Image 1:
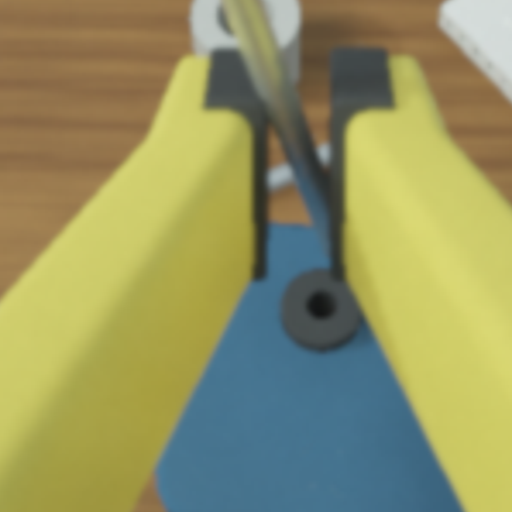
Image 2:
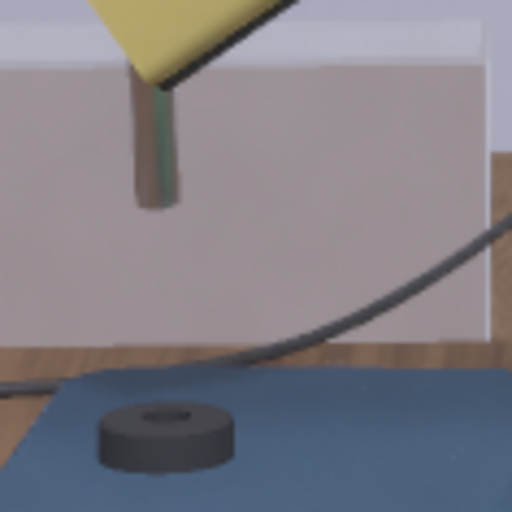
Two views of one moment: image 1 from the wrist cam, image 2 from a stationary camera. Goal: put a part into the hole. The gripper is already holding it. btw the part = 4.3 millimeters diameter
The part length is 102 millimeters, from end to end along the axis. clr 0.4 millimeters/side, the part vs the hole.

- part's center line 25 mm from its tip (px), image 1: (304, 161)
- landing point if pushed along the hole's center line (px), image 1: (334, 300)
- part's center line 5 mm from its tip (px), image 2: (155, 153)
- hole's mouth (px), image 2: (165, 416)
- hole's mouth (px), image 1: (321, 305)
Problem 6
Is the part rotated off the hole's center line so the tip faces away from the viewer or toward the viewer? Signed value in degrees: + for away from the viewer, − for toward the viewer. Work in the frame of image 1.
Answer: -1
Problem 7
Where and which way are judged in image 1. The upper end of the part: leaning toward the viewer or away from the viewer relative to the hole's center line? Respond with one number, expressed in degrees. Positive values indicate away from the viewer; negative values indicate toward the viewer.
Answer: 1
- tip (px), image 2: (158, 201)
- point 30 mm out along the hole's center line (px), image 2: (164, 111)
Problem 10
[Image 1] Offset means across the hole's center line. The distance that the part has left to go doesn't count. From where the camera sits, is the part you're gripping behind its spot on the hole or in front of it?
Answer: Behind
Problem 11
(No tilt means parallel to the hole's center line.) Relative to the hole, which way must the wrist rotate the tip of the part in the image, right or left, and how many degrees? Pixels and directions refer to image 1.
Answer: Left, 11 degrees
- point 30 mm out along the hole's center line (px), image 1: (325, 223)
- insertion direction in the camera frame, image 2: [0.00, 1.00, 0.04]
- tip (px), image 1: (337, 246)
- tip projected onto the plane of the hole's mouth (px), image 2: (159, 411)
